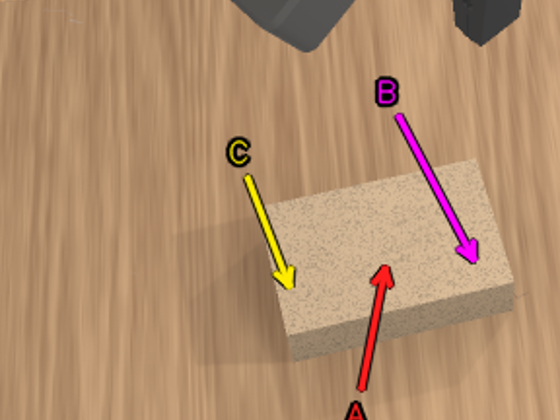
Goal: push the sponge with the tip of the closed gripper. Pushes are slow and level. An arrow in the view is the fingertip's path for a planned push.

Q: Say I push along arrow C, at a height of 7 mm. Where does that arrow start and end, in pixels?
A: From [247, 177] to [289, 285]

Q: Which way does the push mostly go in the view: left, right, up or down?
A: down

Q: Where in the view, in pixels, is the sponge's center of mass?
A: [386, 259]

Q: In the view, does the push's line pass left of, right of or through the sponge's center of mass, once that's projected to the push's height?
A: Left of it

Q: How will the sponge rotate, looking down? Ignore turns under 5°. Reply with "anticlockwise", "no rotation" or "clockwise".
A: anticlockwise
